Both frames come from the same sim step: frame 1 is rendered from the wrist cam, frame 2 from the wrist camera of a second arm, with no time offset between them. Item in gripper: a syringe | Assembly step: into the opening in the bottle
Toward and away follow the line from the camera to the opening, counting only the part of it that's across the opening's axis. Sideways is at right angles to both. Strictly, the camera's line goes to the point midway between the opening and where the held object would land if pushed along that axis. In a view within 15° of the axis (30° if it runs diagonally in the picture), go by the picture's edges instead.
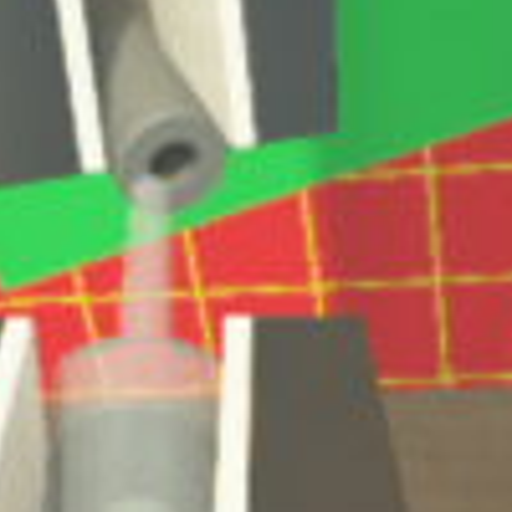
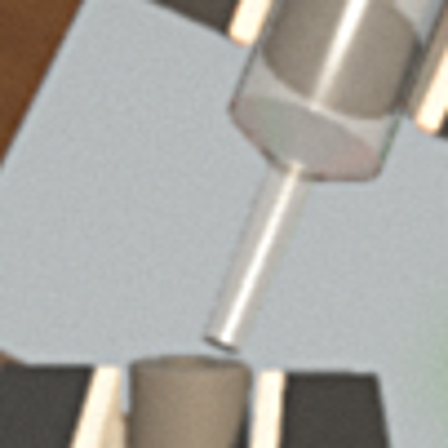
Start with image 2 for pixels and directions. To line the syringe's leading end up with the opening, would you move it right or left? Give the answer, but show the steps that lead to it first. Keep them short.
Leading end at (221, 345), opening at (190, 362)
Gap along the axis ≈ 1.5 mm
Pushed straight in, it lands at (220, 361)
Its miss has a component of 30.8 px right
Scale that way ≈ 11.15 px/mm
Offset = 30.8 / 11.15 = 2.8 mm
Answer: left

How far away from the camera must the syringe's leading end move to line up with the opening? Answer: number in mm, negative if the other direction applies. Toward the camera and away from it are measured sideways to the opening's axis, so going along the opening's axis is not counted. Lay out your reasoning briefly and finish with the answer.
Image 2: leading end at (221, 345), opening at (190, 362)
Image 1: leading end at (151, 189), opening at (173, 165)
Let g be the gap along the axis, d the offset away from image 2's camera, and s the offset to the right in image 2
s ≈ 2.8 mm
In image 2 it looks 1.6 mm out along the axis: 0.99 g + 0.14 d = 1.6
In image 1 it looks 0.8 mm out along the axis: 0.6 g + 0.73 d - 0.31 s = 0.8
Solving: g = 1.5 mm, d = 1.1 mm
Answer: -1.1

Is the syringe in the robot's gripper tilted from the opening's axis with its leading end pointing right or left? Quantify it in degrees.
left, 22°

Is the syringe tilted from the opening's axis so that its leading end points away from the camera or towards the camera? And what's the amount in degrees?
towards, 18°

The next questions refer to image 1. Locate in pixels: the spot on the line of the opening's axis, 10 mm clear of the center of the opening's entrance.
(212, 224)

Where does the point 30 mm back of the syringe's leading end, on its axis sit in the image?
(139, 483)

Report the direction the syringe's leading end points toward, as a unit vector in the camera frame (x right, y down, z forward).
[-0.02, -0.89, 0.46]

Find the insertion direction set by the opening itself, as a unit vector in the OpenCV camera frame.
[-0.40, -0.65, 0.65]

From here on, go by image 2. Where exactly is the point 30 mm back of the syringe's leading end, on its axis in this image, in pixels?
(341, 50)

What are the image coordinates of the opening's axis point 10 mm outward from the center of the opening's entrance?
(190, 249)

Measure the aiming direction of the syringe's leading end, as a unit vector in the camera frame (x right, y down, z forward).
[-0.36, 0.93, -0.10]

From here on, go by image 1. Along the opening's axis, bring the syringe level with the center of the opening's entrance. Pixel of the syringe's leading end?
(146, 181)

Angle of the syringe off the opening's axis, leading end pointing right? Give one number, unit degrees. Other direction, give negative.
+27

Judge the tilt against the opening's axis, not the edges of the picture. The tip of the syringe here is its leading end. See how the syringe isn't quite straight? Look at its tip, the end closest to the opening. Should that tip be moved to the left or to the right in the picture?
Left
